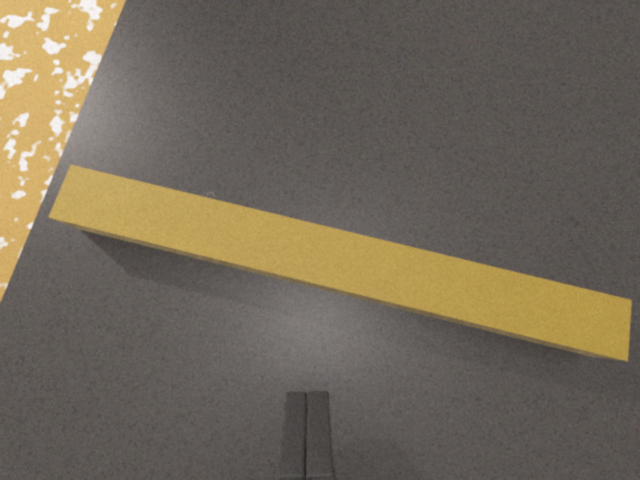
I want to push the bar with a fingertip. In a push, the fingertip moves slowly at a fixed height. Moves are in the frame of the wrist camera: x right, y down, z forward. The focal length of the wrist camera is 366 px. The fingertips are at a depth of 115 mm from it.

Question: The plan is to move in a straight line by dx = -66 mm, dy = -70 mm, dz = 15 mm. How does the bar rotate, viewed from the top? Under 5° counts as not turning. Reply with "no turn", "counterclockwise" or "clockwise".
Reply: clockwise

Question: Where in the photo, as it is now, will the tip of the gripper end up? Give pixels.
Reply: (123, 199)

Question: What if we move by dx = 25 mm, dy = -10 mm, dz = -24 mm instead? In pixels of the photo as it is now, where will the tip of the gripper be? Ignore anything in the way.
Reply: (403, 425)
